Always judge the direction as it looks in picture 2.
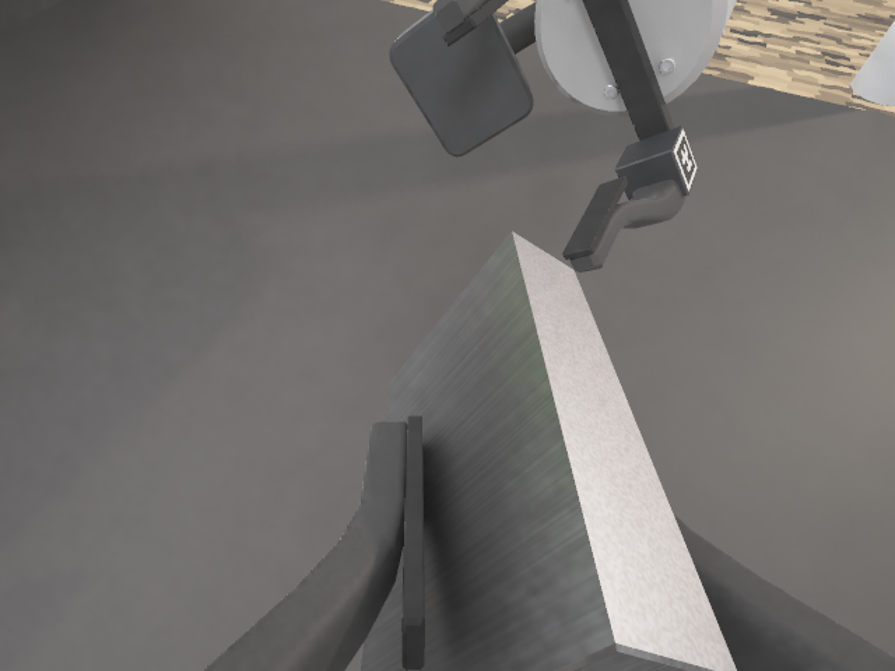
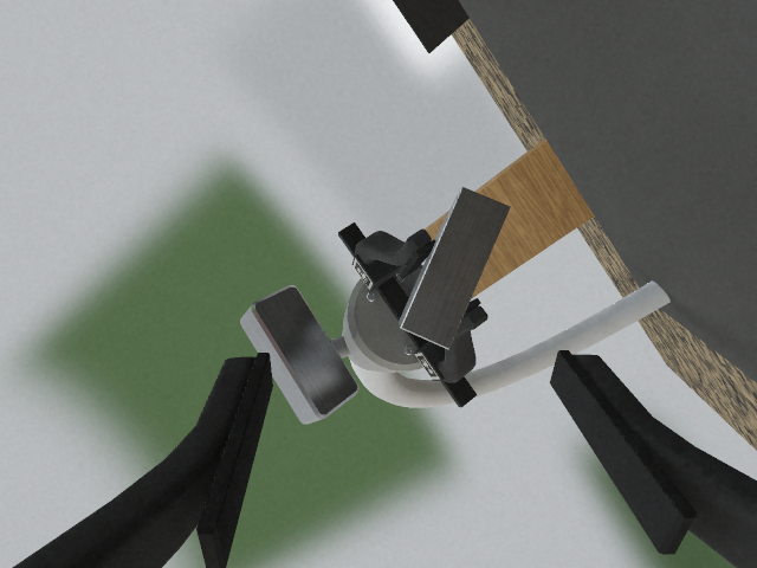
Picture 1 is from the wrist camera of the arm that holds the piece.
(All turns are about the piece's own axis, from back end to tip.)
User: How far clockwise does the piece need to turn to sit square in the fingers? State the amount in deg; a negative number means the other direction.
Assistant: 31.1
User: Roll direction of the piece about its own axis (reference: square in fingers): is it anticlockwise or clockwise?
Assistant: Anticlockwise
